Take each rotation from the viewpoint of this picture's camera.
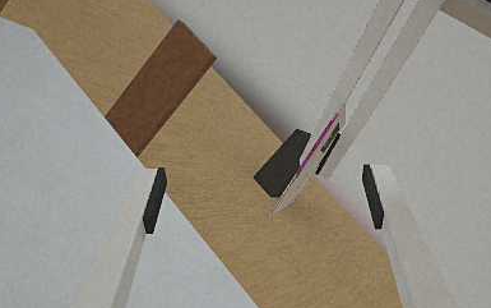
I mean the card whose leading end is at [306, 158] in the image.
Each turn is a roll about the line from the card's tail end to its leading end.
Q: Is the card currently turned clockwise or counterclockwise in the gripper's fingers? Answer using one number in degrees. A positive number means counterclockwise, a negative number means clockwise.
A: -4
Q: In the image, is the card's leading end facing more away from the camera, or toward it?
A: toward
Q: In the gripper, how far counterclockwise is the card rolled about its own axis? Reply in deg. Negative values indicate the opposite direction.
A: -4
